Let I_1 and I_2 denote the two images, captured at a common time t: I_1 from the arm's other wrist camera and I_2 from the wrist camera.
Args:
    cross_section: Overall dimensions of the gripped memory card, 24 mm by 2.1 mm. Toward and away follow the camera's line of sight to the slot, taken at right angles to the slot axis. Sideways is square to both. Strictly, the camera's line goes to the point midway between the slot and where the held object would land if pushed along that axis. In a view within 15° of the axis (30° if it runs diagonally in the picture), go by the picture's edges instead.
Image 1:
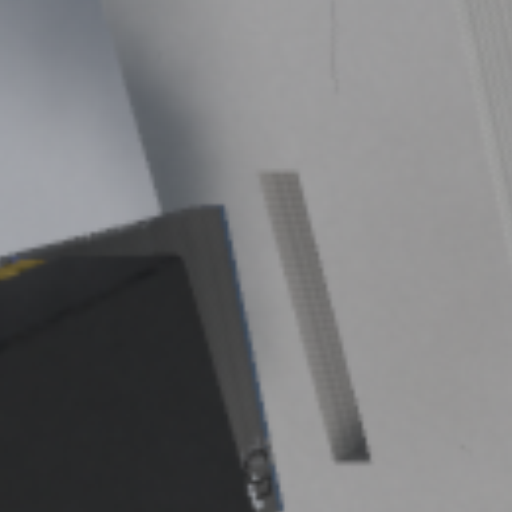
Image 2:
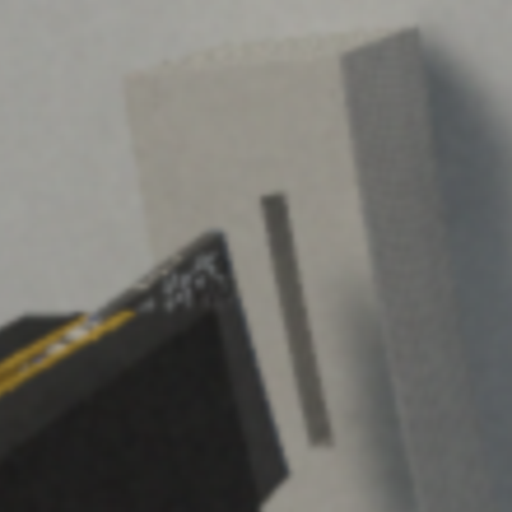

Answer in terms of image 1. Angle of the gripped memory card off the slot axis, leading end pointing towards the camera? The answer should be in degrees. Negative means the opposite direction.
-3

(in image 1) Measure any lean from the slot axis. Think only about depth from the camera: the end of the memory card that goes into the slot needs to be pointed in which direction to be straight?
Toward the camera

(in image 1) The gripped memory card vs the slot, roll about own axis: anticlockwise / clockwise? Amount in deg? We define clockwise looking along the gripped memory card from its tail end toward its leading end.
0°

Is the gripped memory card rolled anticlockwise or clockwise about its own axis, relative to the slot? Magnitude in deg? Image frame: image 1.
0°

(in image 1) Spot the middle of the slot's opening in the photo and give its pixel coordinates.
(316, 321)

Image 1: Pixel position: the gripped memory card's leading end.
(242, 360)

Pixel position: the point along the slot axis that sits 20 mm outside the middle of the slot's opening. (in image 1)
(130, 422)

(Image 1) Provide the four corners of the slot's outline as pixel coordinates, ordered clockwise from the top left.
(257, 172), (297, 171), (371, 462), (334, 463)

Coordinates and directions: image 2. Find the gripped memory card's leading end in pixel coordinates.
(248, 355)

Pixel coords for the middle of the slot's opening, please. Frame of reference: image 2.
(296, 324)

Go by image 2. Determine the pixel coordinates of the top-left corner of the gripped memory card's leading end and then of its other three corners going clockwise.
(207, 230), (225, 229), (292, 474), (274, 474)

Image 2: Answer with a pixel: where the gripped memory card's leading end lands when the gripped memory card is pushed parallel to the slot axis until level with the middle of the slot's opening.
(296, 324)

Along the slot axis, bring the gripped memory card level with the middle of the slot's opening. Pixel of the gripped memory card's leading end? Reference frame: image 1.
(315, 321)
